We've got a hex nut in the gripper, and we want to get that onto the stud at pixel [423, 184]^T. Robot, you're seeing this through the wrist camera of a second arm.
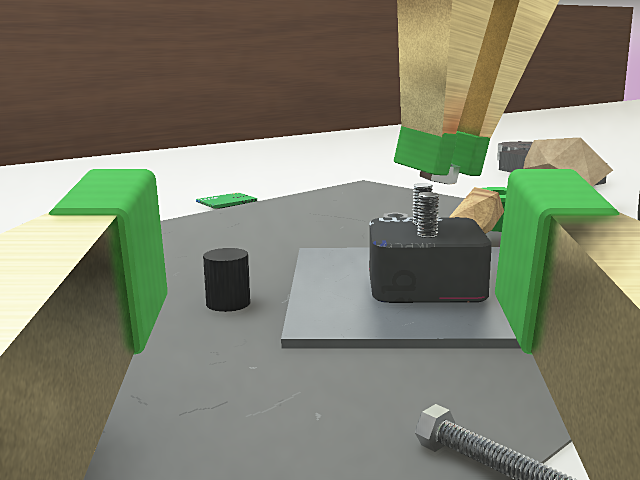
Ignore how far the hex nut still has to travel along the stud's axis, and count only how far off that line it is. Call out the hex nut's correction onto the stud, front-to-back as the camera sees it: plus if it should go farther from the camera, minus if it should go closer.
+7 mm
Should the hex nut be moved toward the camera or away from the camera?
away from the camera
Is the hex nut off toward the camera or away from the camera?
toward the camera
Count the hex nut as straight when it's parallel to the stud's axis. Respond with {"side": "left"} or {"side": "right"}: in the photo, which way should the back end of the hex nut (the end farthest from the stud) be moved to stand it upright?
{"side": "left"}
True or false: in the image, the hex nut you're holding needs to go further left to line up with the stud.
True
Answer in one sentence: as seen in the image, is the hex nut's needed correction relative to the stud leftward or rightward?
Its needed correction is leftward.
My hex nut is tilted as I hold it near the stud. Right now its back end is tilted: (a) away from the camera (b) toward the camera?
a
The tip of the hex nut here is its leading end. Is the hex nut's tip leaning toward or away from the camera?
It's leaning toward the camera.
